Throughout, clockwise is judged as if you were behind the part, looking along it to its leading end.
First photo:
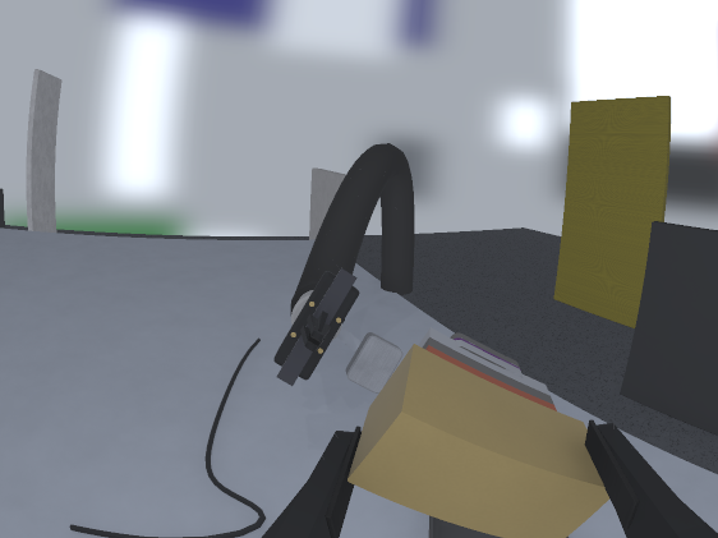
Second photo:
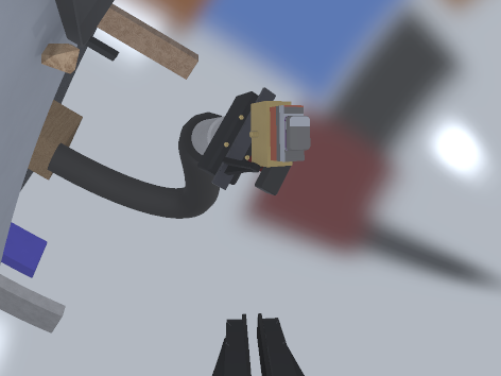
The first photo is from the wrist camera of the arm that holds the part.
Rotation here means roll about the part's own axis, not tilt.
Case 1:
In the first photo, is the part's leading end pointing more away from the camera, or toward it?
away
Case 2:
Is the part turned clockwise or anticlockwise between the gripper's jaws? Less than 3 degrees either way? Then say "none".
clockwise
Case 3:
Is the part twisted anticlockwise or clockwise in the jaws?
clockwise
